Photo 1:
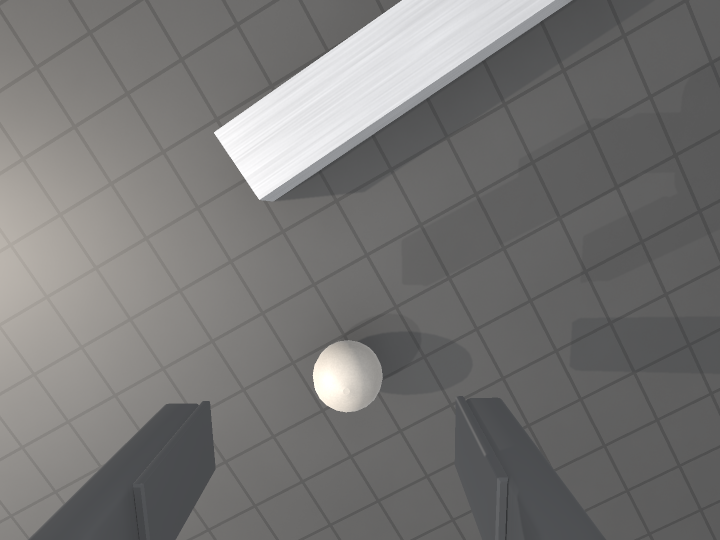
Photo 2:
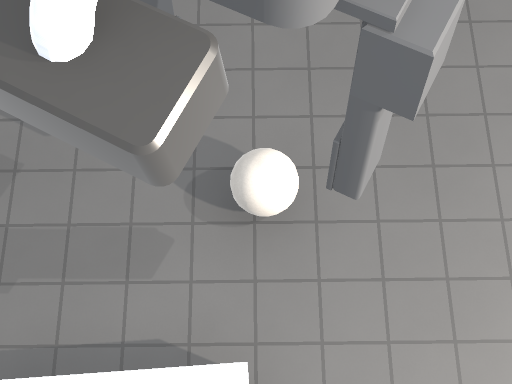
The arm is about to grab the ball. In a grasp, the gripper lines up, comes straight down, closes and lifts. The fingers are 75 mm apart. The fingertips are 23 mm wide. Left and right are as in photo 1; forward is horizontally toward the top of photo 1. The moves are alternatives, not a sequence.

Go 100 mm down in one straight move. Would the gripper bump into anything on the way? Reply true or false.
true

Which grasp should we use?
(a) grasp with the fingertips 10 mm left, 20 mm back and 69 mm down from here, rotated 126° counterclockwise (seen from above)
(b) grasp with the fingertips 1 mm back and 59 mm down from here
(a)
